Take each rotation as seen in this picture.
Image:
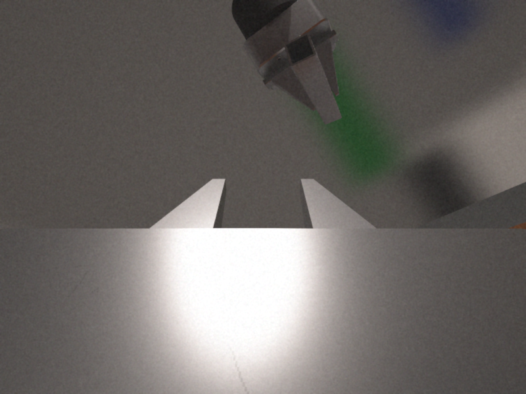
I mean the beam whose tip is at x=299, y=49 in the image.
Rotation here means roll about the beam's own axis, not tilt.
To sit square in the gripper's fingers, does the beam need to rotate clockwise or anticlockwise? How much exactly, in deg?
Anticlockwise, 11°
